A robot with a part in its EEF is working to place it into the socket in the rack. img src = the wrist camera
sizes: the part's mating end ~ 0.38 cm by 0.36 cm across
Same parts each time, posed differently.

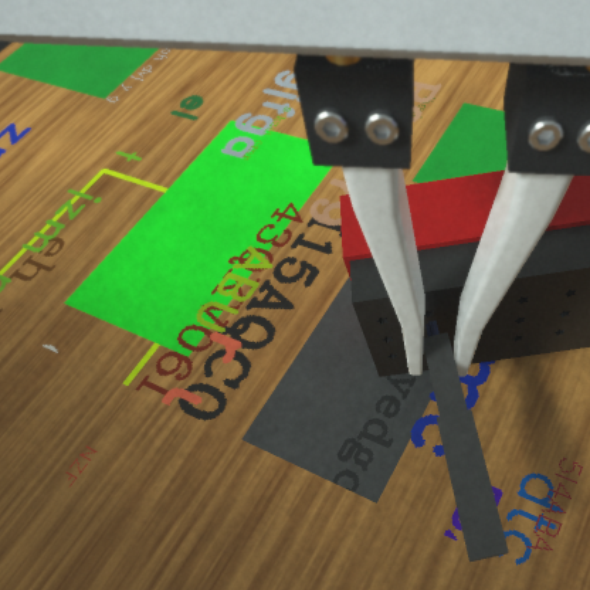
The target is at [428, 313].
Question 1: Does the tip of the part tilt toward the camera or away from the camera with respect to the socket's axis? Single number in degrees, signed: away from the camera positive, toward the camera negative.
-4
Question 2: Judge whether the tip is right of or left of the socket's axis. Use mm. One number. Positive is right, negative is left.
0.4
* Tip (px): [431, 323]

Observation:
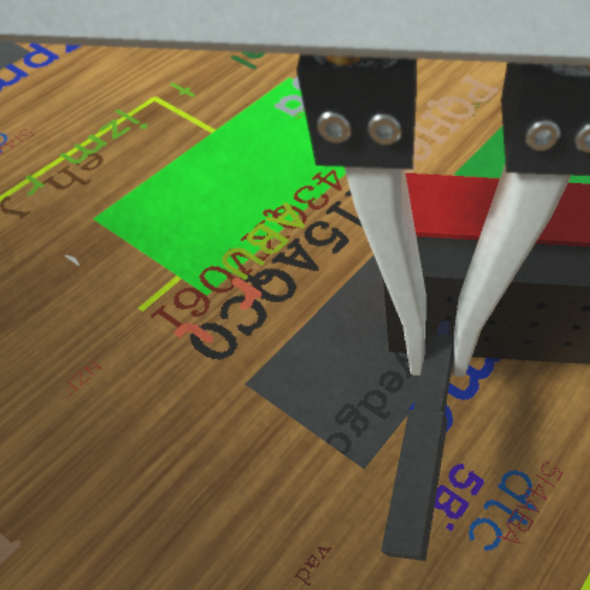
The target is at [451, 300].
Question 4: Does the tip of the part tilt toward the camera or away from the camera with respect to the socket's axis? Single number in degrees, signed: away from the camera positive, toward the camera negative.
0
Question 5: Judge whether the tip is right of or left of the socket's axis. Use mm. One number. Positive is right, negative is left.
-1.8
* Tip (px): [444, 323]

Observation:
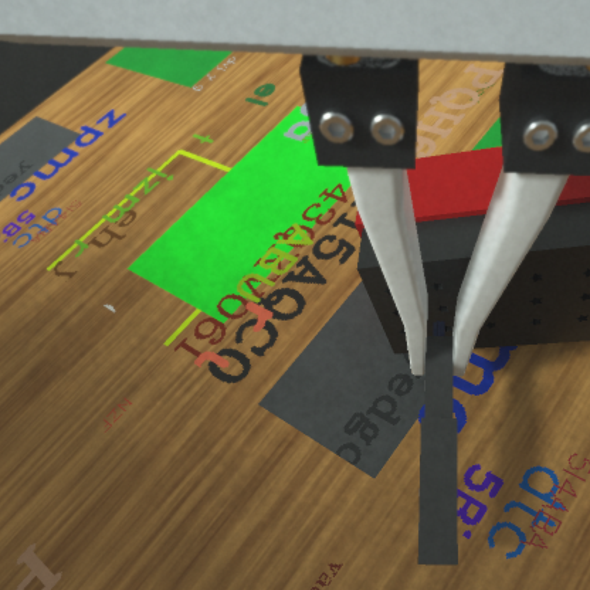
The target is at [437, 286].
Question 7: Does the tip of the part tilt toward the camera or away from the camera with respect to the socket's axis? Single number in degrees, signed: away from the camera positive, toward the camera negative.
-7
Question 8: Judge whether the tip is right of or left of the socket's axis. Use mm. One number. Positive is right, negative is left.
1.1
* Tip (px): [439, 323]

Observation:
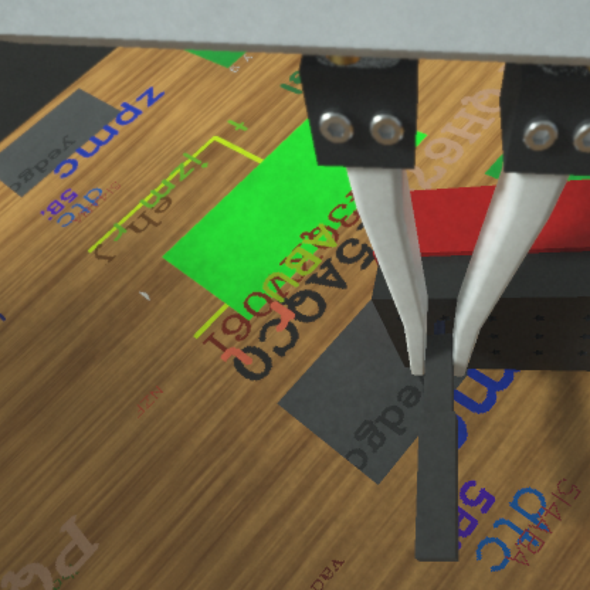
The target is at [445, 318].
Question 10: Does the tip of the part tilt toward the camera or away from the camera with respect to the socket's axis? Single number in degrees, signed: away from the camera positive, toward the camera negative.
3
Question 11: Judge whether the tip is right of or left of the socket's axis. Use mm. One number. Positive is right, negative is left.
-1.7
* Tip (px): [439, 322]

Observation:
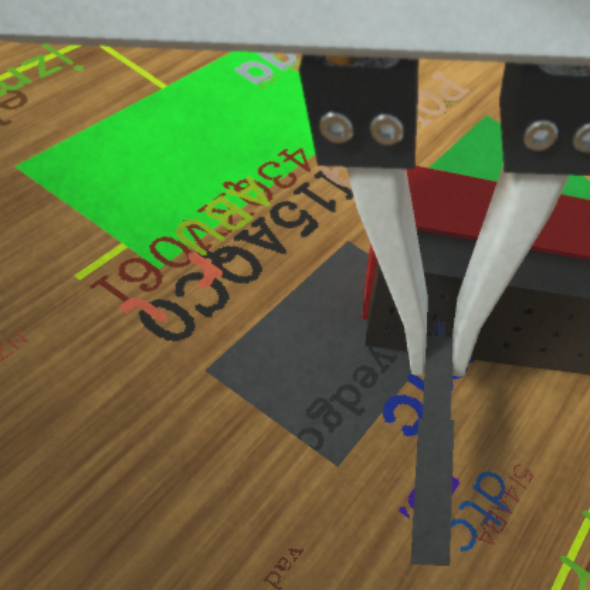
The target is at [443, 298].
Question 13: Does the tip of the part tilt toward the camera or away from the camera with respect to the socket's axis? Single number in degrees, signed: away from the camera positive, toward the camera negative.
-7
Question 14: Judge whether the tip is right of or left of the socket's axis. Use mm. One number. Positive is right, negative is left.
-0.9
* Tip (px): [440, 323]

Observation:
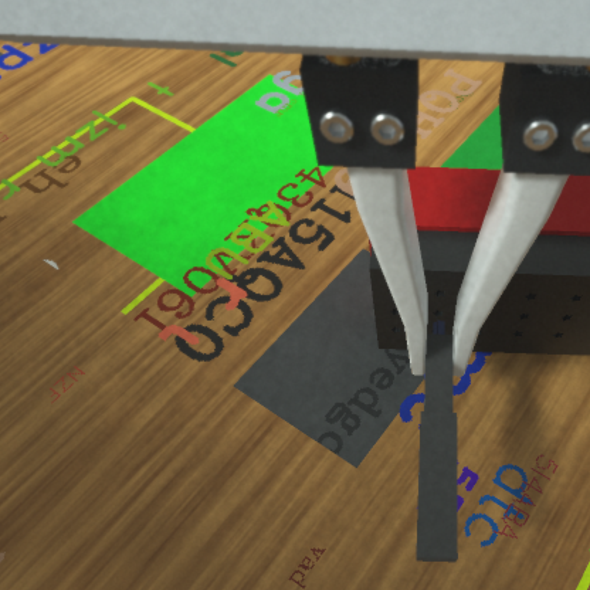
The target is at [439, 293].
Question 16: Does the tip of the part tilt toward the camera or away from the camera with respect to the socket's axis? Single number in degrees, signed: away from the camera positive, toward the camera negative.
0
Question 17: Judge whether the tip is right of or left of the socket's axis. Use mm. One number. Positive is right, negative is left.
0.0
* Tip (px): [439, 322]

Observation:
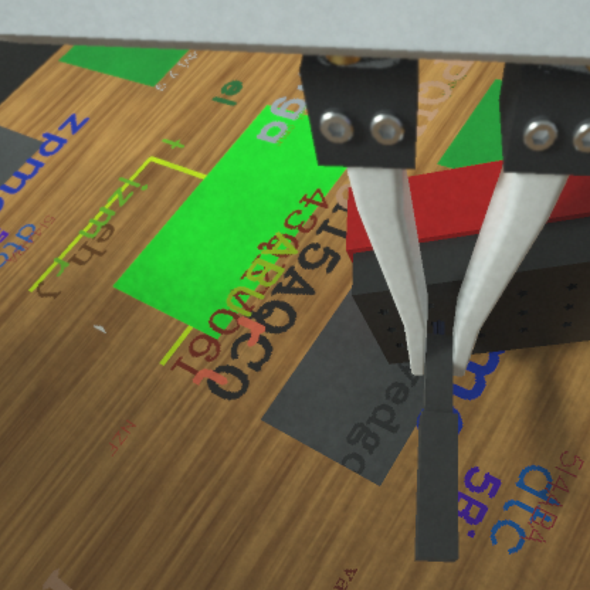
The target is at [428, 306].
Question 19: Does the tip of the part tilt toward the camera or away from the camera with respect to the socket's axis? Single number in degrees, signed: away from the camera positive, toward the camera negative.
2
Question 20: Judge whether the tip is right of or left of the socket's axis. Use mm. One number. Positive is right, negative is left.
3.1
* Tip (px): [439, 322]
